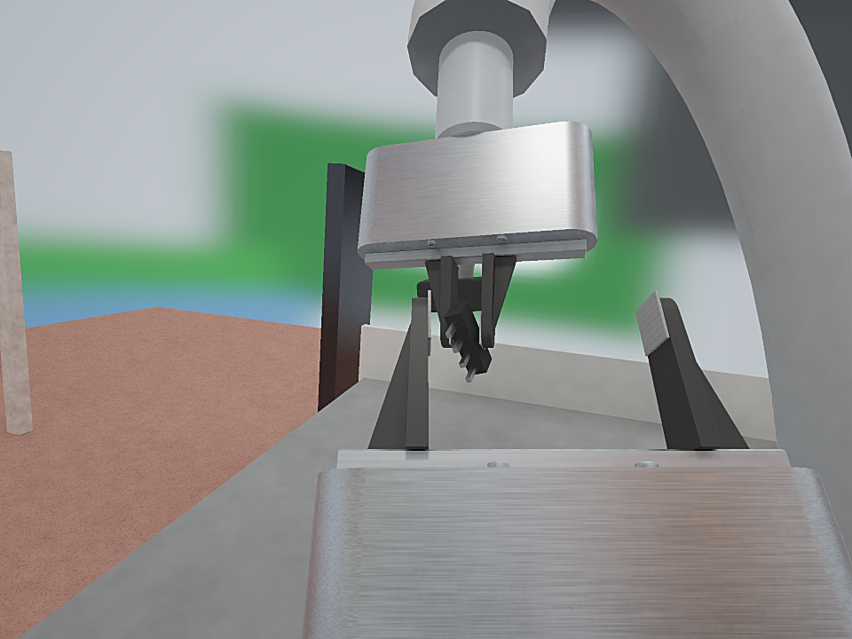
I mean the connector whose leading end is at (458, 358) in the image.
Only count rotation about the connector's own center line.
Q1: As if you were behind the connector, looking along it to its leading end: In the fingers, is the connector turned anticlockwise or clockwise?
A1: Clockwise
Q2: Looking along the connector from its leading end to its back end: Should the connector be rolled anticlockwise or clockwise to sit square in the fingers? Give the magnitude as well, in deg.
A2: Clockwise, 15.8°
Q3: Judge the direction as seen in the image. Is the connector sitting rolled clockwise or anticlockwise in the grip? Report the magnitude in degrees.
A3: Anticlockwise, 15.8°
